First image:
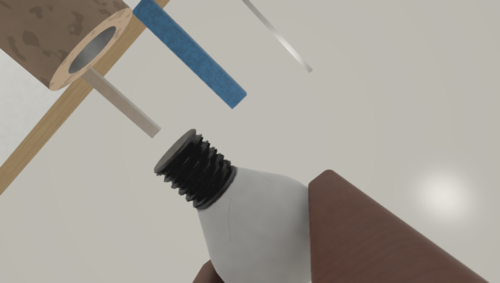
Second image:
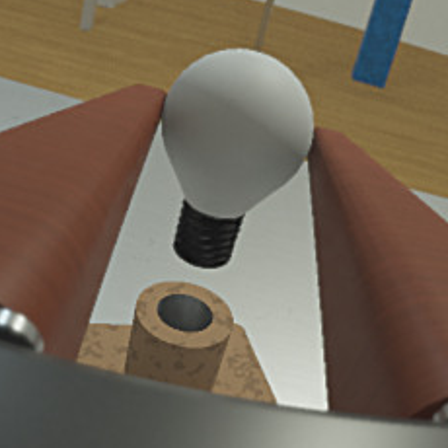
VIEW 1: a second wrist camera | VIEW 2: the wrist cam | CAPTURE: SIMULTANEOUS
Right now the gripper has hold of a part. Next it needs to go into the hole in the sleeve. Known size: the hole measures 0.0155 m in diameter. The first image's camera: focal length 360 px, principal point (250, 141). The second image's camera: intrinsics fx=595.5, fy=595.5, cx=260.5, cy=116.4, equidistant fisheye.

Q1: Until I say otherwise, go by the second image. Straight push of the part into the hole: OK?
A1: No. Move the part 11 mm further from the camera. Then slide it straight in.

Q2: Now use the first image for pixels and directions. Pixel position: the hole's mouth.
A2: (92, 50)

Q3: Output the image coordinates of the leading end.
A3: (173, 149)

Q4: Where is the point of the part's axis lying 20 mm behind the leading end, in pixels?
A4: (234, 204)

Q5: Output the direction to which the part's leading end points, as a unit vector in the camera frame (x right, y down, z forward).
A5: [-0.69, -0.68, -0.26]

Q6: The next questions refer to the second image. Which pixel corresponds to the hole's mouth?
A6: (185, 312)

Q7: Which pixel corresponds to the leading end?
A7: (201, 251)

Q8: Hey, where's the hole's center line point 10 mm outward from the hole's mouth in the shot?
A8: (192, 284)

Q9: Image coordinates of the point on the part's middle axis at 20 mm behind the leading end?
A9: (222, 176)

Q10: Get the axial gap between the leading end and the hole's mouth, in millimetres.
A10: 29 mm

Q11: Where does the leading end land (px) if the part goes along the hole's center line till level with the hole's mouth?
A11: (179, 340)

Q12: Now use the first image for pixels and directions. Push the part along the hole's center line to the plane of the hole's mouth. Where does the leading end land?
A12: (69, 58)
